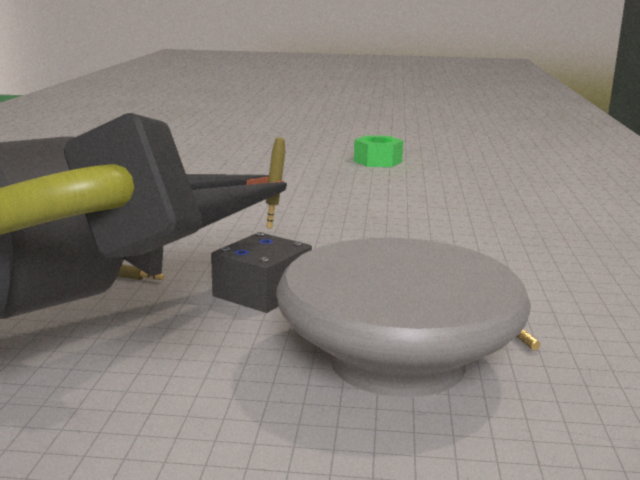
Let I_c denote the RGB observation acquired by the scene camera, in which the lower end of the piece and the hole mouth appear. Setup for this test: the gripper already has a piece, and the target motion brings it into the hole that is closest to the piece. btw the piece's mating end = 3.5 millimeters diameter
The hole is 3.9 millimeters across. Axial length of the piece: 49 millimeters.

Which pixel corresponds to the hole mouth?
(266, 241)
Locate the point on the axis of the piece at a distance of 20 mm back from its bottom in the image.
(273, 192)
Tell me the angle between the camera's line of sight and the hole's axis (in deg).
70
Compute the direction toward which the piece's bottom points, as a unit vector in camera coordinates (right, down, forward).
[-0.14, 0.92, 0.36]
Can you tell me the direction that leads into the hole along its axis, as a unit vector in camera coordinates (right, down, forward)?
[-0.02, 0.94, 0.34]
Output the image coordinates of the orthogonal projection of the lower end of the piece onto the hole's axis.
(266, 227)
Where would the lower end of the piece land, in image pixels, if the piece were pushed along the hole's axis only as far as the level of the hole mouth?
(269, 241)
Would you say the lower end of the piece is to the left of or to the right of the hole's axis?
right
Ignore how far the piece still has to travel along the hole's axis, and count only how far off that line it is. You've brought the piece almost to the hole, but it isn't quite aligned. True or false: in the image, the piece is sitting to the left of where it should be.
False
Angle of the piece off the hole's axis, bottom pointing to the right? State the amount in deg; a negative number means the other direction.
-7
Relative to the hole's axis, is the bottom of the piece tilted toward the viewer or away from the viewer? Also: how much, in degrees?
2° away
